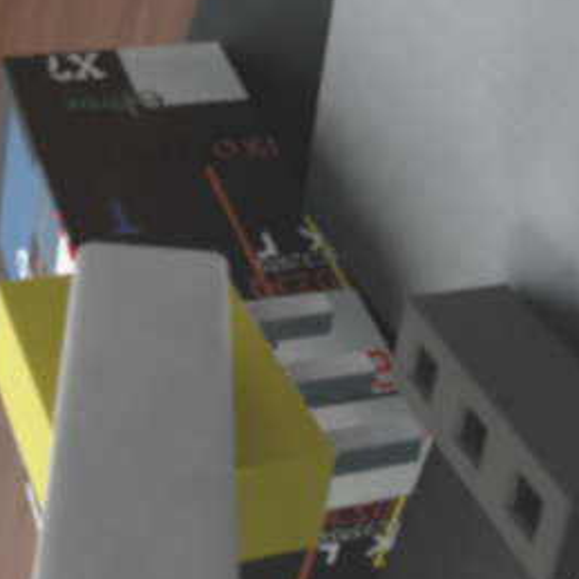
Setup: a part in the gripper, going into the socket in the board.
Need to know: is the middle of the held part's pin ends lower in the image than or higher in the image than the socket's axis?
higher
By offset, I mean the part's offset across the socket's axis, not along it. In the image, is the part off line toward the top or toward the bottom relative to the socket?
Toward the top
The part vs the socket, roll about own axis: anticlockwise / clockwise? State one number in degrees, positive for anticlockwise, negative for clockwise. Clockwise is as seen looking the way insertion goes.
0
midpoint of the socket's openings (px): (469, 433)
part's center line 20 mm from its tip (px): (211, 397)
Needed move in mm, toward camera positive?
3.7 mm
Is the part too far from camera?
Yes
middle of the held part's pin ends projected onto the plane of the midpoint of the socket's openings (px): (439, 361)
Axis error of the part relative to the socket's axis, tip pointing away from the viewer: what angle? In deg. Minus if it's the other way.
0
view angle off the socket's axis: 61°
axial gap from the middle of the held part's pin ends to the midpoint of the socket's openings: 9.8 mm
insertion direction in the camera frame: [0.94, -0.07, 0.34]
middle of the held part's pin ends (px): (367, 372)
